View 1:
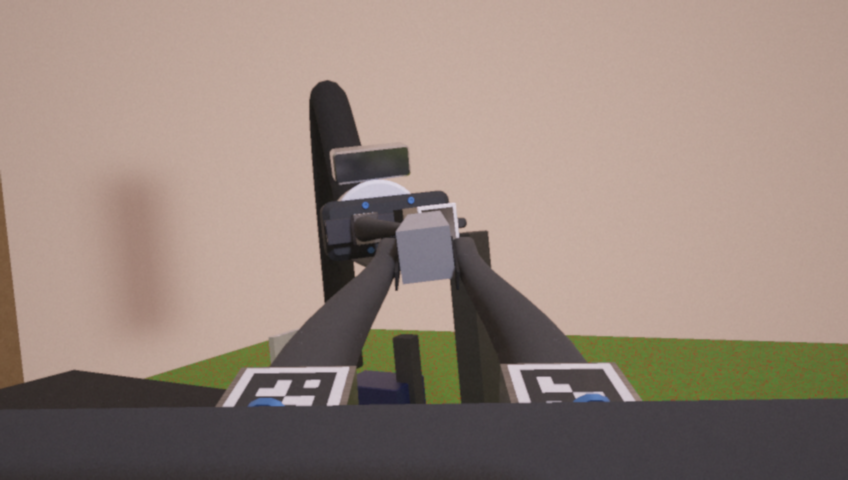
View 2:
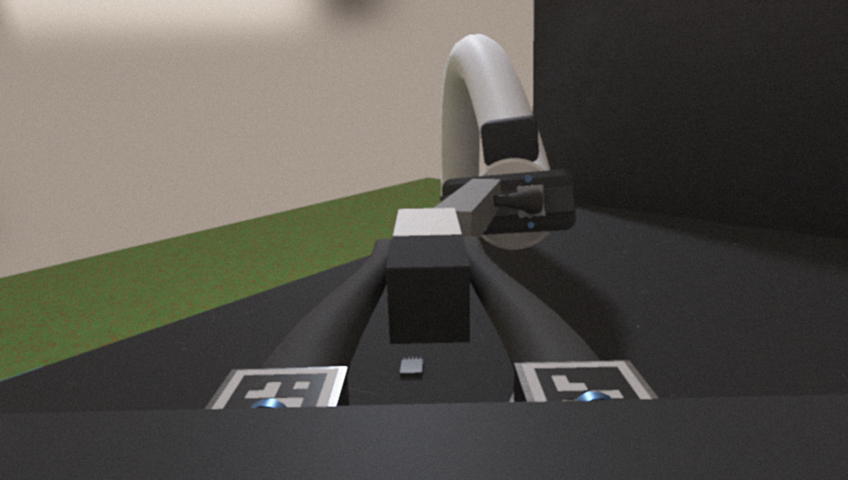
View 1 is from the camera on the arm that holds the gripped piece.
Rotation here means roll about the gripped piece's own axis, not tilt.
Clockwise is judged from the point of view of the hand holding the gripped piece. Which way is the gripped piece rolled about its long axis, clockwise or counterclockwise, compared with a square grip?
counterclockwise
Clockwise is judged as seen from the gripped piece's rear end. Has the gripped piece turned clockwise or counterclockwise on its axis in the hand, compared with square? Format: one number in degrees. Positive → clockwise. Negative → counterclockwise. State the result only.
-6
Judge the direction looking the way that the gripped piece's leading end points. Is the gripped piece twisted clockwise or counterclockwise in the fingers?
counterclockwise
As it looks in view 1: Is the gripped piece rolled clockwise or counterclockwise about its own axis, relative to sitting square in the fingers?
counterclockwise
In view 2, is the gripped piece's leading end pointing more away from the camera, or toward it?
toward
